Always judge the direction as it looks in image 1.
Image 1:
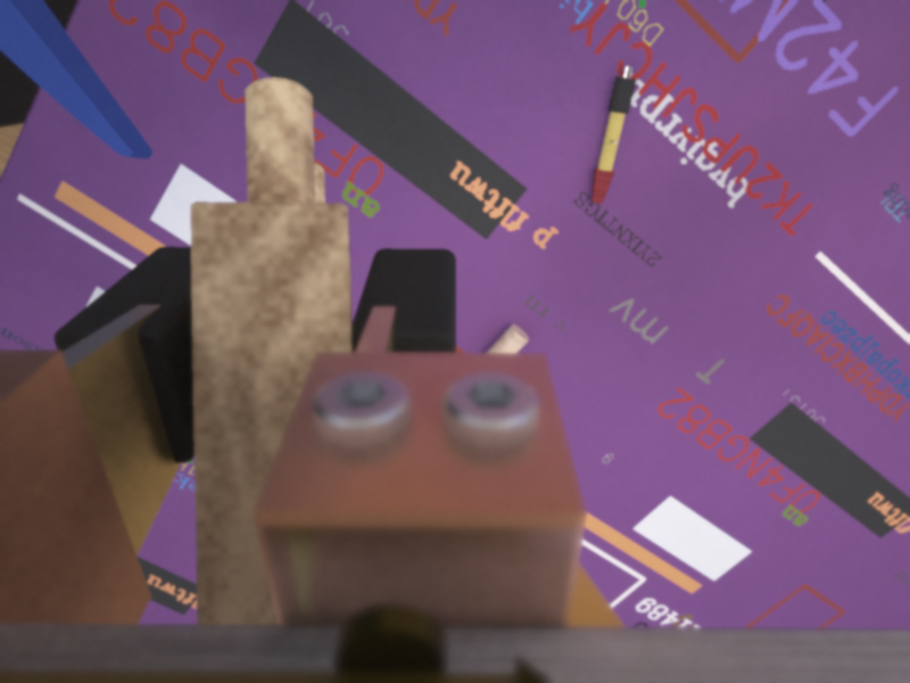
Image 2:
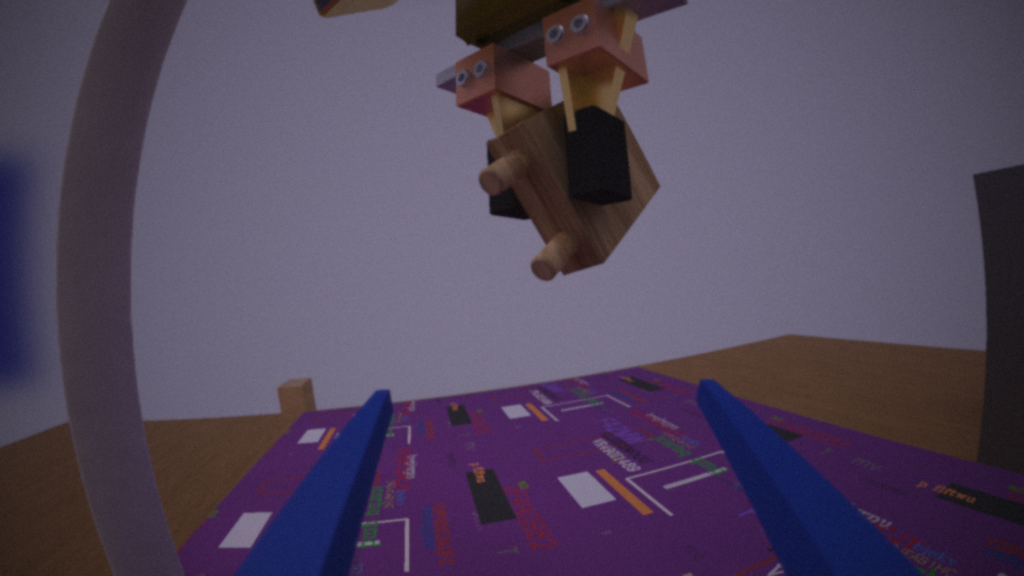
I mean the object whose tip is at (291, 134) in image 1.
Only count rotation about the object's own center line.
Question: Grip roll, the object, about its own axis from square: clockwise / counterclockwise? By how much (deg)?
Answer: clockwise, 9°
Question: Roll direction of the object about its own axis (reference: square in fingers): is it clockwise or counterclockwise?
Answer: clockwise
